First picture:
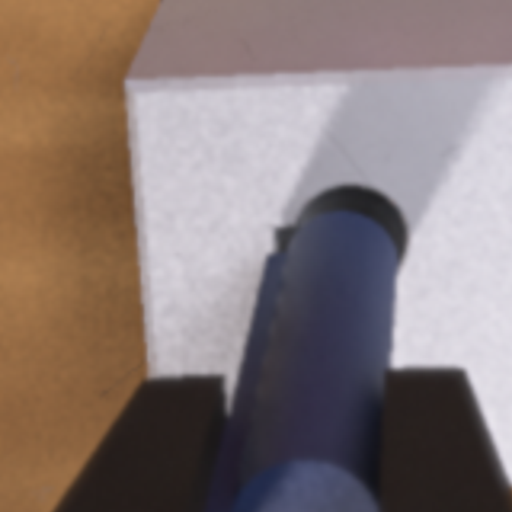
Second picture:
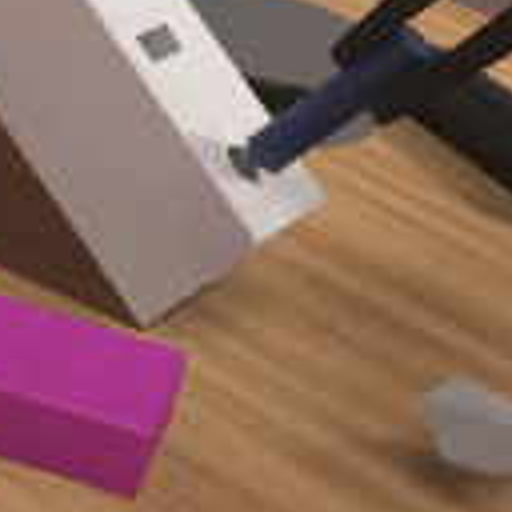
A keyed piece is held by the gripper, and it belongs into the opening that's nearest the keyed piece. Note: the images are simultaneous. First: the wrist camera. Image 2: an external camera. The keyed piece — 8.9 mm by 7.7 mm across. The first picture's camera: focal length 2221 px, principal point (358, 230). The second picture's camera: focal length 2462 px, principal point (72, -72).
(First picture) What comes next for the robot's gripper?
It's lined up and straight, so push it straight in.
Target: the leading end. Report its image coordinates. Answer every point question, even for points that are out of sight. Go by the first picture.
(341, 265)
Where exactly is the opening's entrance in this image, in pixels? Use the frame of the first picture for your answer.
(350, 240)
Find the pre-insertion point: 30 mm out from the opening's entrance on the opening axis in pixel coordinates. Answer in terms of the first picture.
(339, 412)
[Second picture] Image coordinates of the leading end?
(259, 153)
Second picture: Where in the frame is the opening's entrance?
(243, 162)
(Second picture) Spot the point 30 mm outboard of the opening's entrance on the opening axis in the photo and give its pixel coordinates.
(353, 80)
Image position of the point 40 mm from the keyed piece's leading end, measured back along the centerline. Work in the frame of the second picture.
(410, 45)
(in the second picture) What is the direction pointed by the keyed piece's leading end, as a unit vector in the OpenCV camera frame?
[-0.66, 0.54, 0.52]
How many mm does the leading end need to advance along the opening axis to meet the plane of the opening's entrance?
4 mm
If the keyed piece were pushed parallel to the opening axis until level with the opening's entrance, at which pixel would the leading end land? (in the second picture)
(245, 163)
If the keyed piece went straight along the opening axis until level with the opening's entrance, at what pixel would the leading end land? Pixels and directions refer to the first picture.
(343, 246)
